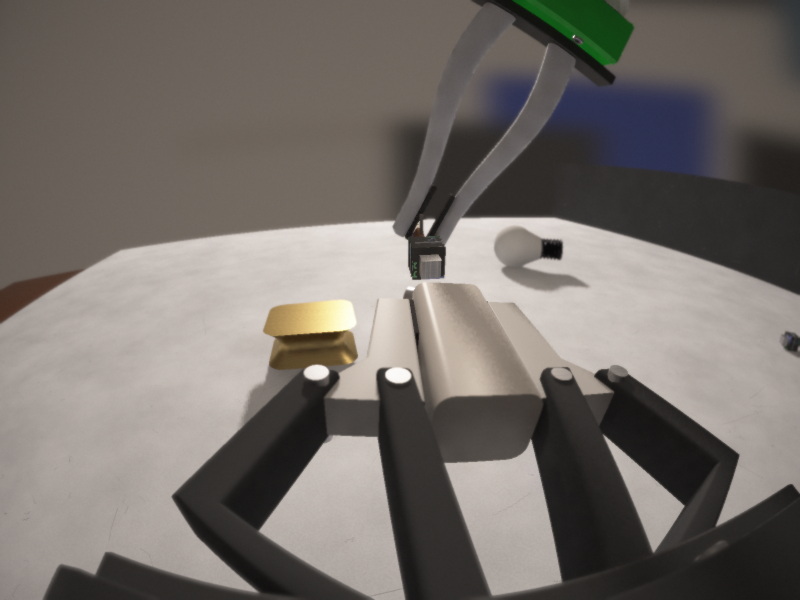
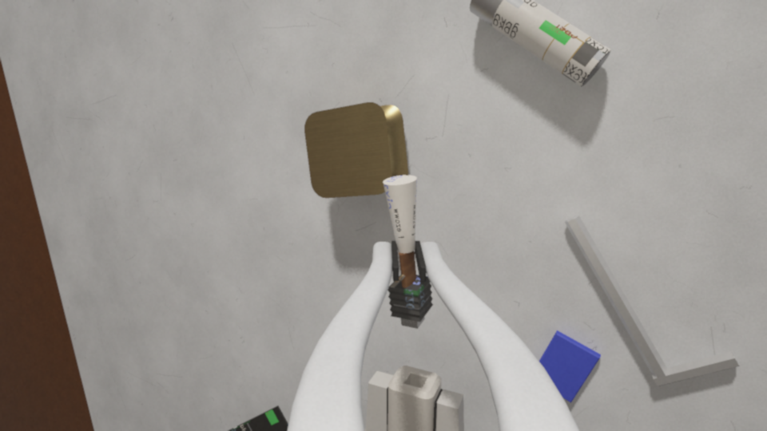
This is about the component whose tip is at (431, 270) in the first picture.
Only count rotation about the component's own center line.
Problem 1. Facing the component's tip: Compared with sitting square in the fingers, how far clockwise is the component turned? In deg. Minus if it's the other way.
-27.8
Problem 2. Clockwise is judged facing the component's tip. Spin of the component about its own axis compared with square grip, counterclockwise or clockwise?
Counterclockwise
